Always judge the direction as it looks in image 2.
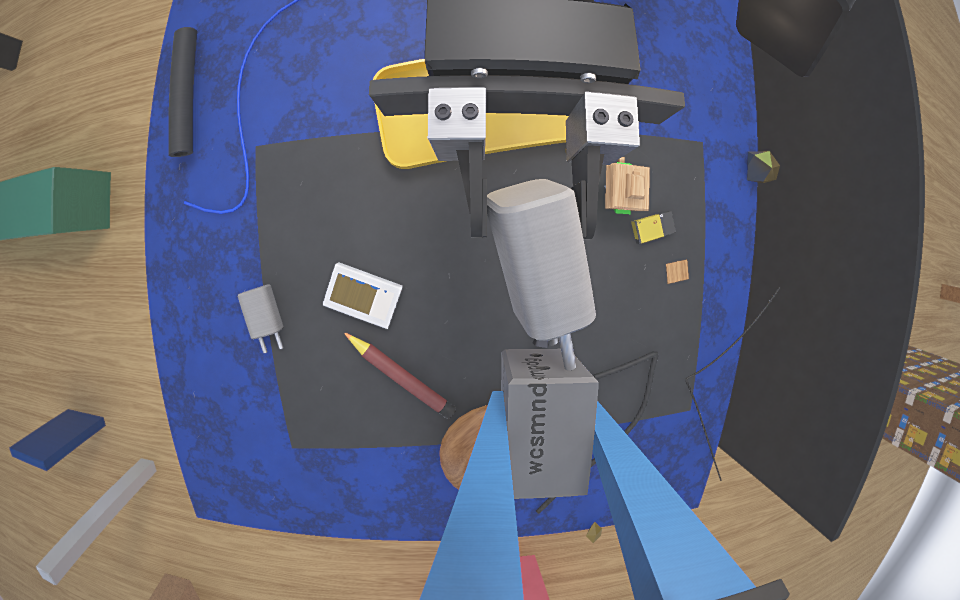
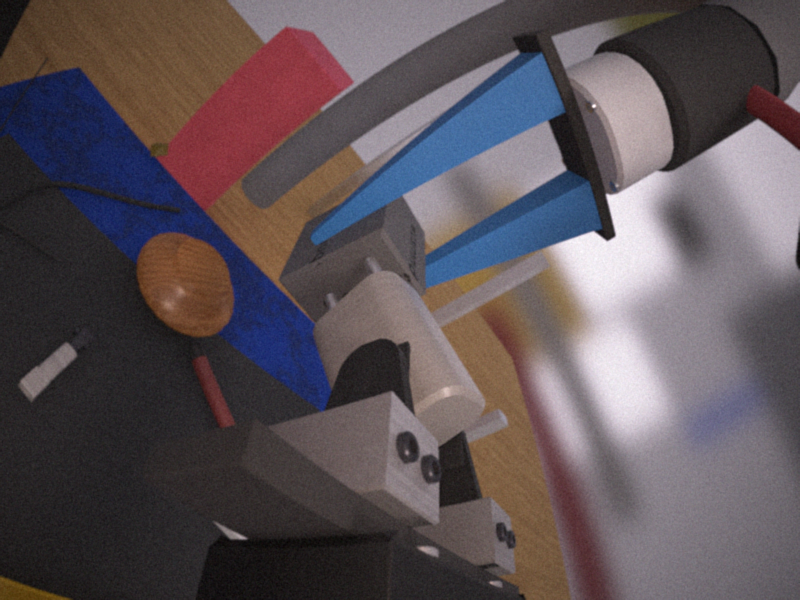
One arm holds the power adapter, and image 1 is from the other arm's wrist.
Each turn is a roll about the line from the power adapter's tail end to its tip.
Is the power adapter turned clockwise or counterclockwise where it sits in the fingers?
Counterclockwise
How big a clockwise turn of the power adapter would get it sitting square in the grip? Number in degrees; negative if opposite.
+11
